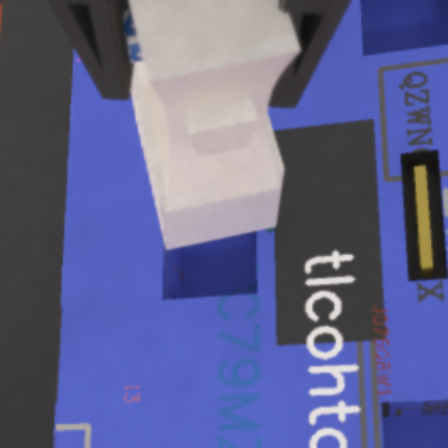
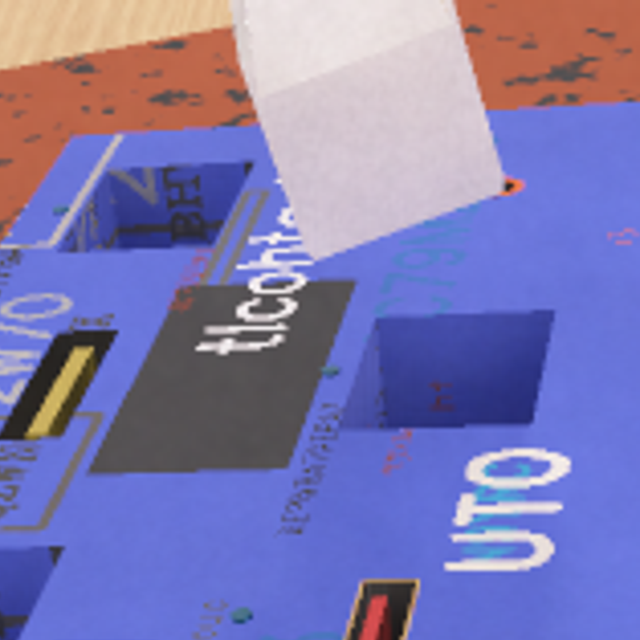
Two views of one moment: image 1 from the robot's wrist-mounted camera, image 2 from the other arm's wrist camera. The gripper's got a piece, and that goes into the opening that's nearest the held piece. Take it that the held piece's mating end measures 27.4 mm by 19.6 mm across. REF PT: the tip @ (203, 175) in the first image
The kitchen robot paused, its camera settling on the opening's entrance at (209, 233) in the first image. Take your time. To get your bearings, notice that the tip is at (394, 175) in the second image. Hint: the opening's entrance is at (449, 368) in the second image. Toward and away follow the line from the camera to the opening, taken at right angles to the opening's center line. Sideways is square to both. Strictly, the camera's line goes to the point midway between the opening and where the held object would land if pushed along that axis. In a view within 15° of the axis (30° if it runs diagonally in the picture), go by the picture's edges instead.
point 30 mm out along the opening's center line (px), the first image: (170, 166)
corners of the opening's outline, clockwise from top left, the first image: (164, 177), (255, 167), (257, 293), (162, 300)
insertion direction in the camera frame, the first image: [0.24, 0.24, 0.94]
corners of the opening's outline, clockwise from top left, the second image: (375, 317), (555, 309), (532, 424), (336, 431)
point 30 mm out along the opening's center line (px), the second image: (428, 77)
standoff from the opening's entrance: 21.4 mm
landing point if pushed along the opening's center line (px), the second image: (411, 378)
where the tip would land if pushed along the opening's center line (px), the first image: (227, 222)

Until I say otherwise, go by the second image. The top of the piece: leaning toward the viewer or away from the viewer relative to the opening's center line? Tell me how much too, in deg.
3 deg toward

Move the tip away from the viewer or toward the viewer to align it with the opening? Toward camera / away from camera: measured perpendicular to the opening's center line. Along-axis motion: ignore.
away

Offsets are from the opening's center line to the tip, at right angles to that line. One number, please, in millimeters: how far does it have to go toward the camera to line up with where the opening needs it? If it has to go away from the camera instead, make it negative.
-1.5 mm

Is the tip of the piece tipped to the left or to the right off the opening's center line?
right

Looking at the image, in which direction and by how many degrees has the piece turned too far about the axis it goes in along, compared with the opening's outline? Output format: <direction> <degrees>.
counterclockwise 14

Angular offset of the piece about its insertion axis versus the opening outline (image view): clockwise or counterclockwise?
counterclockwise

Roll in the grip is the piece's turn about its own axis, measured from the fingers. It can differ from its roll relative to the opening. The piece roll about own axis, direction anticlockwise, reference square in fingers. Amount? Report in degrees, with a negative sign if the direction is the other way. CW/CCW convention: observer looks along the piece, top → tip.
+17

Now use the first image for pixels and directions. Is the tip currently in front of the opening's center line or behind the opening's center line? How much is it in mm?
0.3 mm behind
